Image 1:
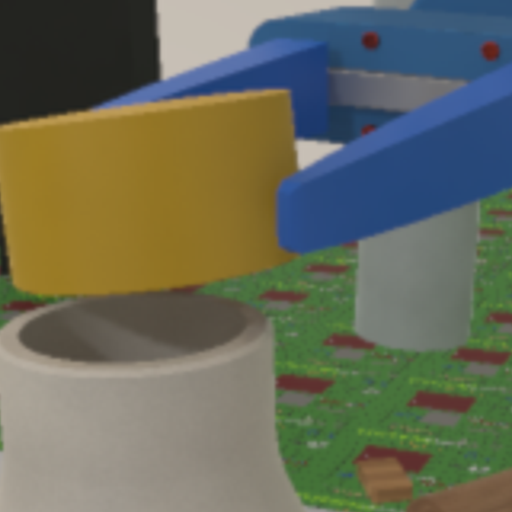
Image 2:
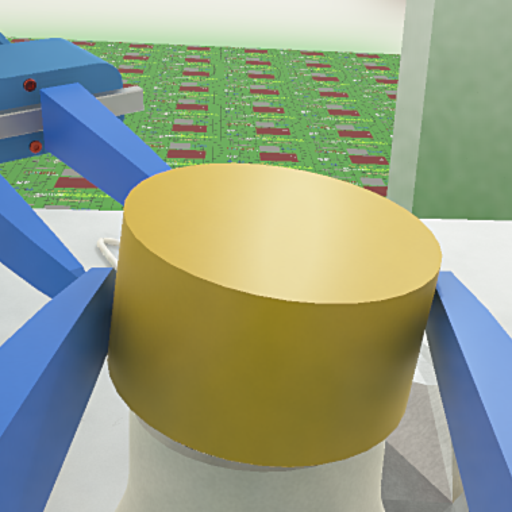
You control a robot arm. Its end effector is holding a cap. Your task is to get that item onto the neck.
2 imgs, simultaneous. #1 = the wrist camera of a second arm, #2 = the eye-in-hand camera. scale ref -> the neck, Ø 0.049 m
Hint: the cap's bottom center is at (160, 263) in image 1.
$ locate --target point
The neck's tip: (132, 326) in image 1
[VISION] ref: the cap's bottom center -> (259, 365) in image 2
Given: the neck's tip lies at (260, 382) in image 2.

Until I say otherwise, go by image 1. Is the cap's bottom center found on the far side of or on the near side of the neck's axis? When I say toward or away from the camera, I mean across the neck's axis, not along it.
Far side

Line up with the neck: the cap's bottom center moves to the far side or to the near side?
Near side

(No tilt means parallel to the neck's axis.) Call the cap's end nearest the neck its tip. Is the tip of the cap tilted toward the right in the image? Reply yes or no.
yes

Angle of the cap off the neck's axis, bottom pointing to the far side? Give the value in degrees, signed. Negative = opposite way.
-5

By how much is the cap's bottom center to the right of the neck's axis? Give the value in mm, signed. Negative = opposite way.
6

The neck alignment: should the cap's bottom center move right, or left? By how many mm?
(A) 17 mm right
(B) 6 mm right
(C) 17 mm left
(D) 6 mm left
D
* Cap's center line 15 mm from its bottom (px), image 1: (149, 180)
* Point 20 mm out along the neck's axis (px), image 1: (125, 214)
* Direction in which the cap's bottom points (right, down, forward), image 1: [0.14, 0.97, 0.22]
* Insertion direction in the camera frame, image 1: [0.08, 0.95, 0.30]
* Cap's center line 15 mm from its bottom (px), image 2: (272, 290)
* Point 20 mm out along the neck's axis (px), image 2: (265, 286)
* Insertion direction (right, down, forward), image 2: [-0.06, 0.95, 0.30]
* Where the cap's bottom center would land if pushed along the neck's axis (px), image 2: (256, 410)
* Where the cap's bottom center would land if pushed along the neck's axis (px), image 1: (163, 313)

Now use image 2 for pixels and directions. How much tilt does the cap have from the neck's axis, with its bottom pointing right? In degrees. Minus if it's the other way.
-6

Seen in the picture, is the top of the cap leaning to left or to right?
right

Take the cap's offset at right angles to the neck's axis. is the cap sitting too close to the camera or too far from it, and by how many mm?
too close to the camera, 9 mm

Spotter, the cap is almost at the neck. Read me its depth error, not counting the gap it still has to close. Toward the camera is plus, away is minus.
+9 mm
